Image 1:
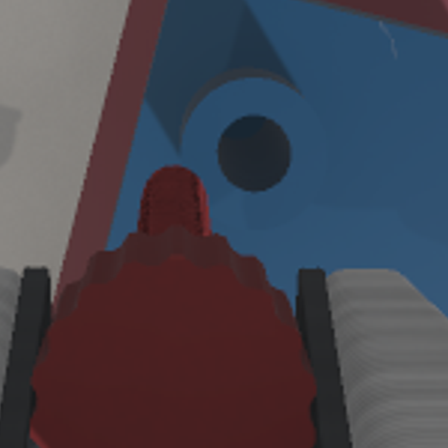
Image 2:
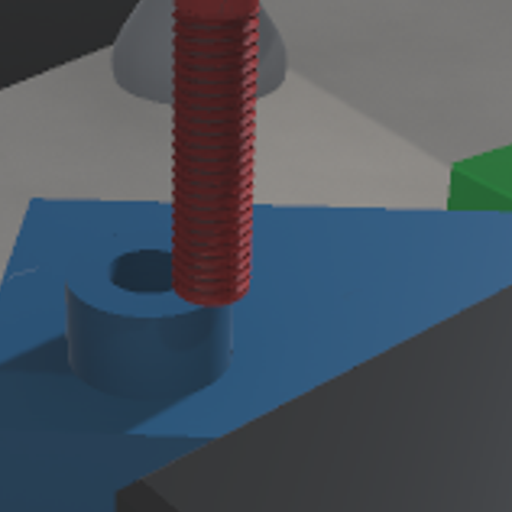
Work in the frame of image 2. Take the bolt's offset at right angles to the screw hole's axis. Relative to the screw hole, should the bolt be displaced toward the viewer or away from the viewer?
Away from the viewer

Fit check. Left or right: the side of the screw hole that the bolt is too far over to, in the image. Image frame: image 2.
Right
